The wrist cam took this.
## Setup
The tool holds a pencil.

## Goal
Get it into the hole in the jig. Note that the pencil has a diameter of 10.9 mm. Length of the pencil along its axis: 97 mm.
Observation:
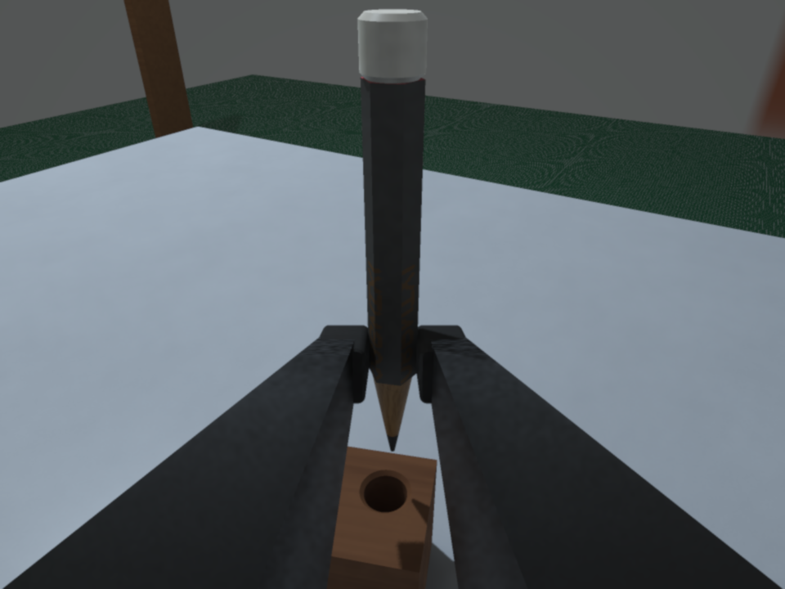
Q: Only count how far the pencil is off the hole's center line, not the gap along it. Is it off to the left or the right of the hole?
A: right
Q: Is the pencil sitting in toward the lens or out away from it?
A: out
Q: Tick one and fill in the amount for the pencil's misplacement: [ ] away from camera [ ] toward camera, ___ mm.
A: Away from camera, 3 mm
